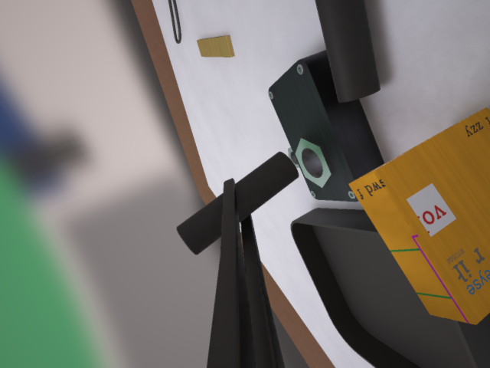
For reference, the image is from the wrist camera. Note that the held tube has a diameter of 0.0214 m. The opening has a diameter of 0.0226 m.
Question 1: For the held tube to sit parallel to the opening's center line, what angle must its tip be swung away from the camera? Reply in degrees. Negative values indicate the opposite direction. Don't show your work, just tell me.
+7
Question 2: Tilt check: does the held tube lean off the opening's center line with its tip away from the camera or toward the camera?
Toward
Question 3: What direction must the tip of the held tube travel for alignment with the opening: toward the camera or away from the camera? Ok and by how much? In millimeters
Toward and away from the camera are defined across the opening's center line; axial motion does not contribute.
Away, 3.9 mm
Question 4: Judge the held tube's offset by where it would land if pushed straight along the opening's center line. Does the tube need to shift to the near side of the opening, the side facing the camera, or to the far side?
far
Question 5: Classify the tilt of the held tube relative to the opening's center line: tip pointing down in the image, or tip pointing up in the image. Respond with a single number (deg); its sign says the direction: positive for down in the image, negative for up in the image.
-10
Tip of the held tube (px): (287, 164)
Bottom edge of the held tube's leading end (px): (297, 177)
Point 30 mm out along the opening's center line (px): (275, 181)
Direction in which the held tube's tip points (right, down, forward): [0.79, -0.59, 0.16]
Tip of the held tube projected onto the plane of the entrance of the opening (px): (310, 153)
